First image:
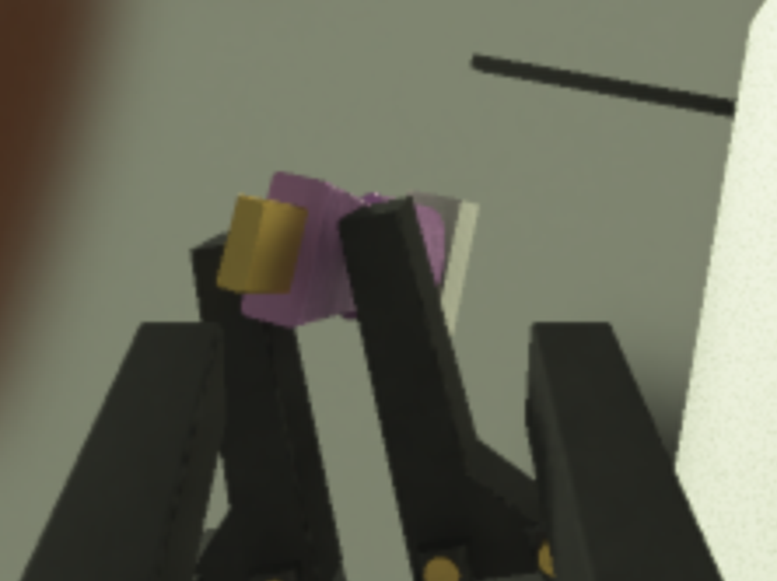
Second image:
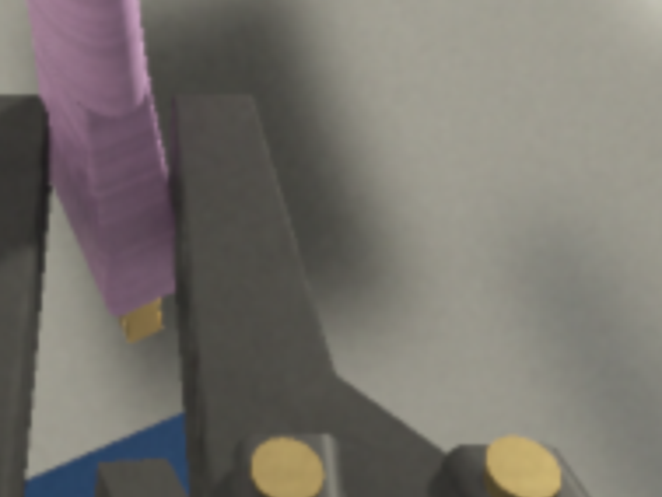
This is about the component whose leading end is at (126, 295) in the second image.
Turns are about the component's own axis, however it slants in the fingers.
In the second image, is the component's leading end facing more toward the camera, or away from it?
away
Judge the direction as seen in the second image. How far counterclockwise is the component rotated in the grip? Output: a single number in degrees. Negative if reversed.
23
